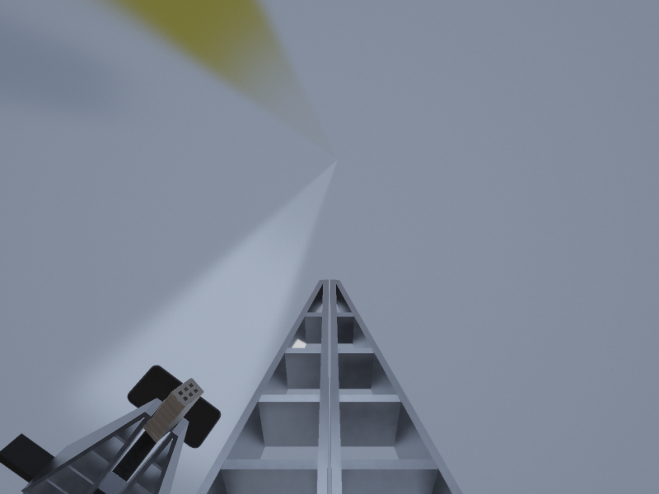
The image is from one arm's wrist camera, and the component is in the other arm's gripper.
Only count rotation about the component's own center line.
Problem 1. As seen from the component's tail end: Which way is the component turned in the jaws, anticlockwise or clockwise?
anticlockwise
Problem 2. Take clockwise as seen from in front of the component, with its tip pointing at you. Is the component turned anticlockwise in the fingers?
no
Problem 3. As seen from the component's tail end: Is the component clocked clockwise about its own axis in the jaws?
no
